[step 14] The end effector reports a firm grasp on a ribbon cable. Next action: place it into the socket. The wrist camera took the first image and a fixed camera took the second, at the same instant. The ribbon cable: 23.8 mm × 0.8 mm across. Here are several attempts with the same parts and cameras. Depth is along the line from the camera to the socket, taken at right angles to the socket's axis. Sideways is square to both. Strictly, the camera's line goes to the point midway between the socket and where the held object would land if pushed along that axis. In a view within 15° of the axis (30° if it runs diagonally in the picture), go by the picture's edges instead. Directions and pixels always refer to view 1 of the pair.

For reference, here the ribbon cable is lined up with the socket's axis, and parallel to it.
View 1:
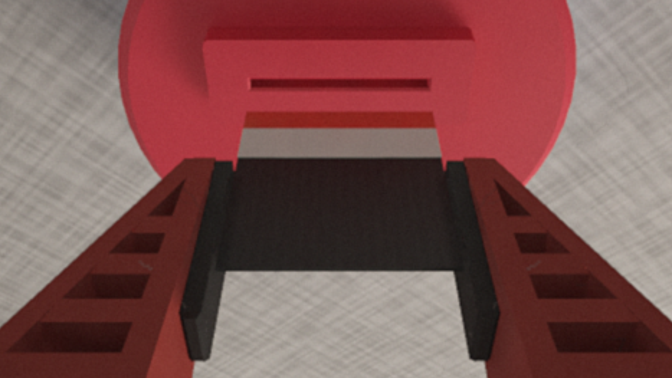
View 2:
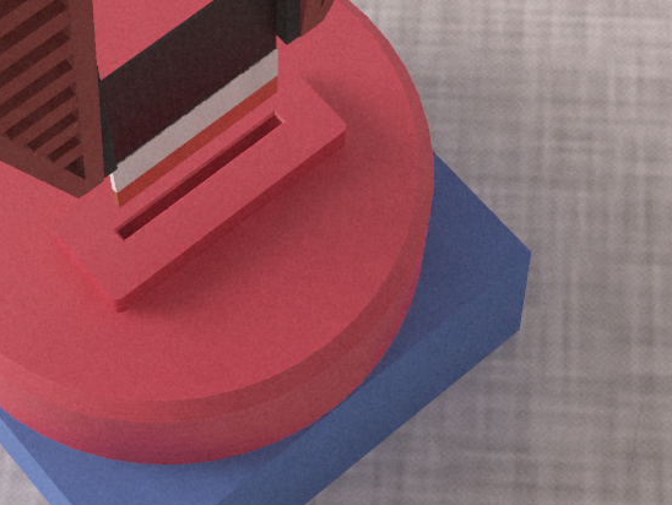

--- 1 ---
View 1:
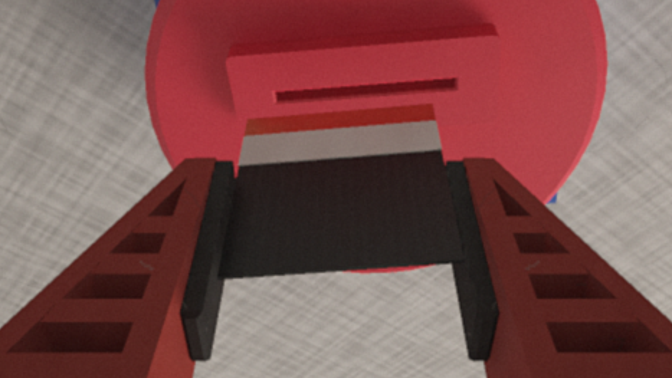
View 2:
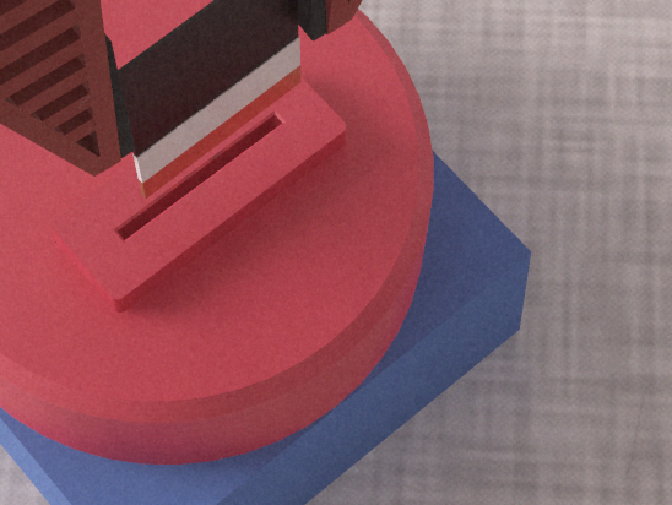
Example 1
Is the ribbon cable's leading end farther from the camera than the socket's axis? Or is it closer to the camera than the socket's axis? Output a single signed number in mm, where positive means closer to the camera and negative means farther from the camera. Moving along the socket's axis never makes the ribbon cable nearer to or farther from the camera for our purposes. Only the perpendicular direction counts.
0
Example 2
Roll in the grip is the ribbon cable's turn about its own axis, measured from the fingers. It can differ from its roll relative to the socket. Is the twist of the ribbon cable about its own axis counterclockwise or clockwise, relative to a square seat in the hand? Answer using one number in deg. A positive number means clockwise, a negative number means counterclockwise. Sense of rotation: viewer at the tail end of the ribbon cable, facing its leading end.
-6
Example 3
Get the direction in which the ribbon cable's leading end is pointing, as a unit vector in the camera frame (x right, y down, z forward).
[0.00, -0.62, 0.79]

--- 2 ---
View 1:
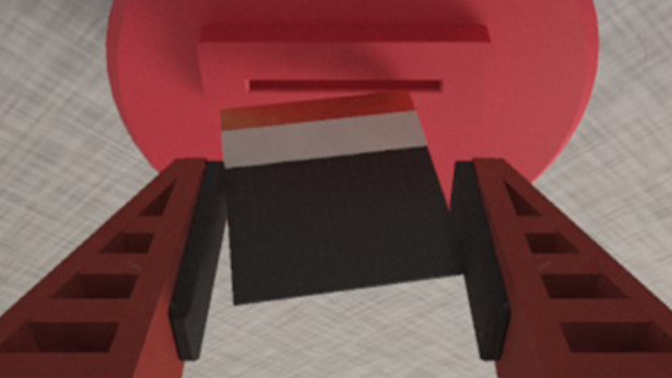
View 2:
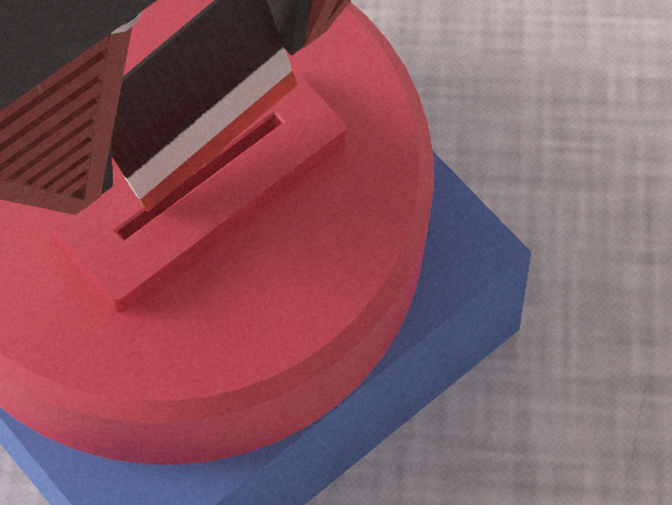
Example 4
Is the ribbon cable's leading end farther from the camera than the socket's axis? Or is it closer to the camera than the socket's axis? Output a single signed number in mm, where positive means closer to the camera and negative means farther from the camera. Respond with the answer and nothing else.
0
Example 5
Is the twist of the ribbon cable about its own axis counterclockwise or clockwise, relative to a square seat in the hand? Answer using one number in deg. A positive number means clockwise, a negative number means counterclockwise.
0
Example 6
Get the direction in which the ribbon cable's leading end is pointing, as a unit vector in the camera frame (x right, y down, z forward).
[-0.16, -0.74, 0.65]

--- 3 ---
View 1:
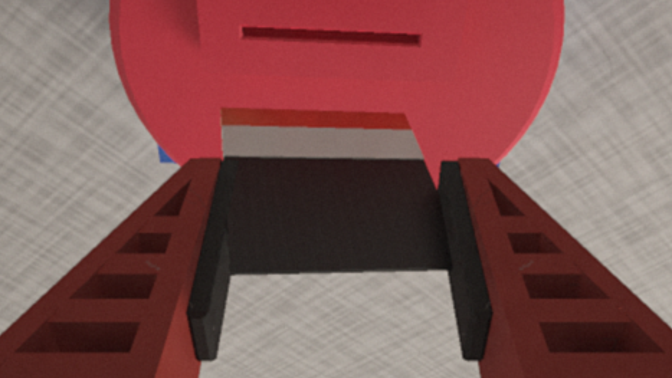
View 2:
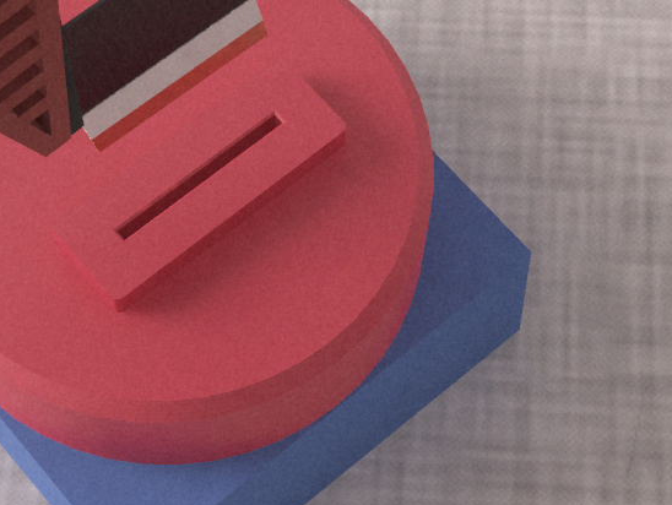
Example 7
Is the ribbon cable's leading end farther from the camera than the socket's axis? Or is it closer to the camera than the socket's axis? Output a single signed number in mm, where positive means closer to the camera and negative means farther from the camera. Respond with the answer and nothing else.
-5
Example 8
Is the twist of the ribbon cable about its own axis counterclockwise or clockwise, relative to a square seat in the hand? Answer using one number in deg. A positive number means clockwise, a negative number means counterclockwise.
8
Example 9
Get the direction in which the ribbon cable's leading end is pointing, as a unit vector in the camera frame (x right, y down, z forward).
[-0.17, -0.63, 0.76]

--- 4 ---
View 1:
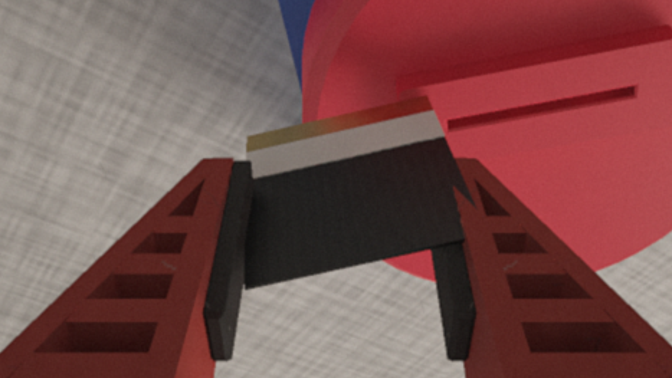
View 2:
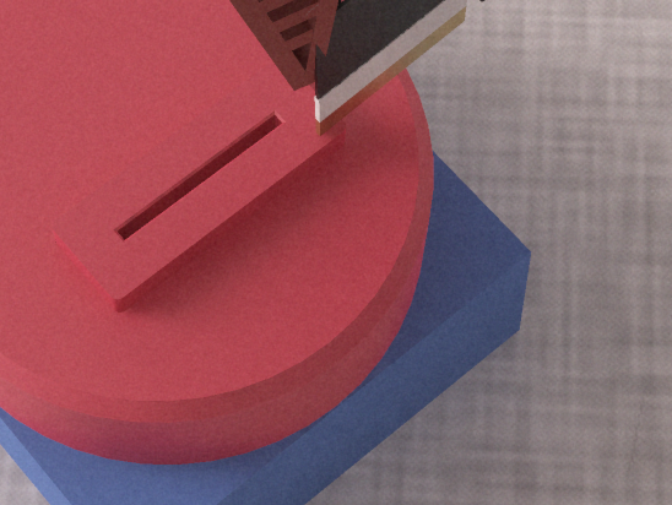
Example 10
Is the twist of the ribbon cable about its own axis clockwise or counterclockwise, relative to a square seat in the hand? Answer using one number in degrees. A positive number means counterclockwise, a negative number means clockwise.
11
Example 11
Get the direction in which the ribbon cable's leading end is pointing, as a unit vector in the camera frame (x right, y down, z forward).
[-0.10, -0.57, 0.82]
